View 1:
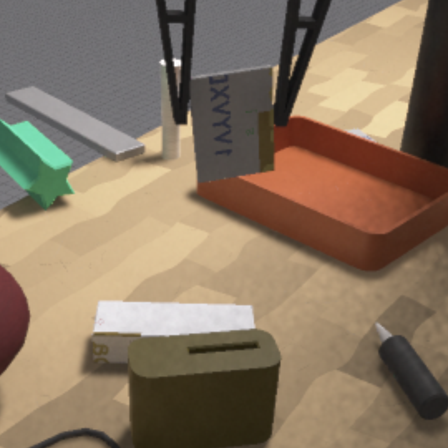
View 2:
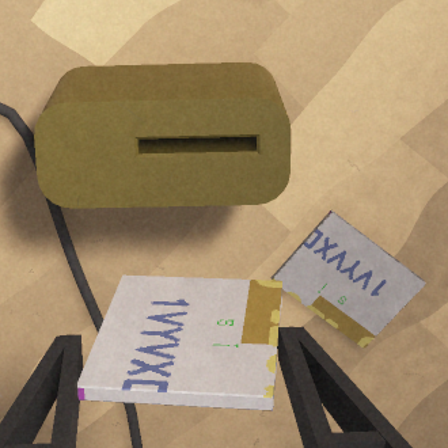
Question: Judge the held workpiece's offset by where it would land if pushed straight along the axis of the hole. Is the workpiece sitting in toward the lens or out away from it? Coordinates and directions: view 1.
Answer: in
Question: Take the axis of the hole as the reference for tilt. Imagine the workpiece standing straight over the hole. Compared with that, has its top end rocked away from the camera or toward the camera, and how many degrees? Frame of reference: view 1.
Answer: Toward the camera, 4 degrees.
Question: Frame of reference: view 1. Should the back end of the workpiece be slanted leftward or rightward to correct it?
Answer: It should be slanted rightward.
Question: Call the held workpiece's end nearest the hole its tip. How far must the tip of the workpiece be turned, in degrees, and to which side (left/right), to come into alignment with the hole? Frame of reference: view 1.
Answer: 6 degrees, left
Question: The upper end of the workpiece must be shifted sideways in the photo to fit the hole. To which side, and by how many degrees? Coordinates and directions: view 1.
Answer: Right, 6°
